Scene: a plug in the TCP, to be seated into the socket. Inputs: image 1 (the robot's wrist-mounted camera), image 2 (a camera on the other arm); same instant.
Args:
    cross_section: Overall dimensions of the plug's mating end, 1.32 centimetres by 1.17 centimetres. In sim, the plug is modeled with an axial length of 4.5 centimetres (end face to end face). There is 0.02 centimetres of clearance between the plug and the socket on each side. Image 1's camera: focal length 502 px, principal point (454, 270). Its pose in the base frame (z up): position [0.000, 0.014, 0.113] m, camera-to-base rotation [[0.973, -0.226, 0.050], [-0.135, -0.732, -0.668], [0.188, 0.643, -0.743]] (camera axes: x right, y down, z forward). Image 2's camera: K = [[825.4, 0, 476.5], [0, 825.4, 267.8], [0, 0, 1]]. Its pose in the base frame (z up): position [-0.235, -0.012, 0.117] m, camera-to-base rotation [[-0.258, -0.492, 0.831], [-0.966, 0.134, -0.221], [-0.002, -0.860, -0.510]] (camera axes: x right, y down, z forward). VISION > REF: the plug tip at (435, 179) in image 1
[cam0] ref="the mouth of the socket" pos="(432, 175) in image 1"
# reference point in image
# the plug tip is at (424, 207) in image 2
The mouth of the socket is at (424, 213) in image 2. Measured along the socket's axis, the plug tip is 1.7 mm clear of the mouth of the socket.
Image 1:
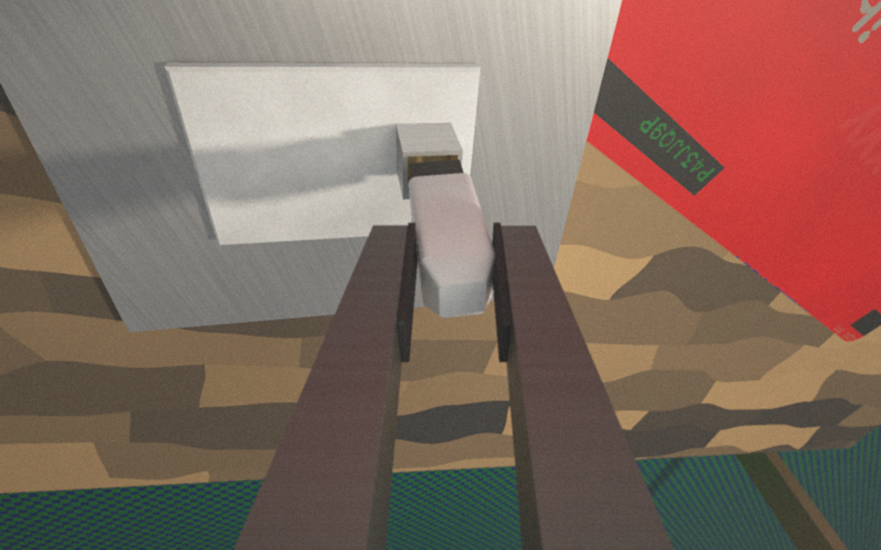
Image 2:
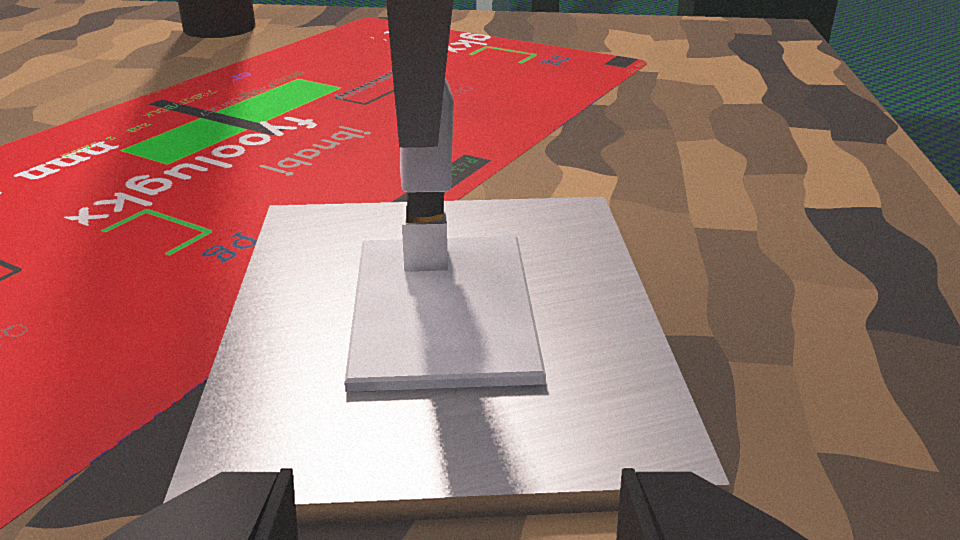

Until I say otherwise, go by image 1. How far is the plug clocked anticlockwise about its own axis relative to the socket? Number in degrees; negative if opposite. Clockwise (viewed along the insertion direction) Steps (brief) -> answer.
Across its tip, its midline runs from (411, 181) to (459, 177)
Matched to the socket, that would run from (411, 180) to (459, 179)
So it's rolled about 4° anticlockwise
Final answer: 4

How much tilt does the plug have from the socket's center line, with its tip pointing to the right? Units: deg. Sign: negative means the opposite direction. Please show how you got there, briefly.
Tip at (435, 179)
30 mm back along its center line: (451, 251)
If it were straight, that would be at (456, 246)
The difference has a component of 6.2 px to the left
At about 4.38 px/mm, that's 6.2 / 4.38 = 1.4 mm
Its tail end leans asin(1.4 / 30) = 3° that way, so its tip points to the right
Final answer: 3

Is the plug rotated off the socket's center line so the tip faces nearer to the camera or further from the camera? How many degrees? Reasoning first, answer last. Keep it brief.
If it were straight, the plug would be seen about 32° from end-on
It's seen about 34° from end-on
Its tail end leans 34 - 32 = 2° further from the camera, so its tip points nearer to the camera
Final answer: 2° nearer
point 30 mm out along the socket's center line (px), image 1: (452, 241)
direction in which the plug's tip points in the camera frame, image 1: [-0.15, -0.68, 0.72]
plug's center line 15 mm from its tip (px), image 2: (425, 166)
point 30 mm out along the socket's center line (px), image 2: (420, 127)
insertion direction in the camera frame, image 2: [0.00, 0.86, 0.51]
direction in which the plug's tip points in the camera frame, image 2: [-0.05, 0.84, 0.54]
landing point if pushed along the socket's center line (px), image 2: (425, 212)
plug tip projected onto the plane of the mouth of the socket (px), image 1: (434, 176)
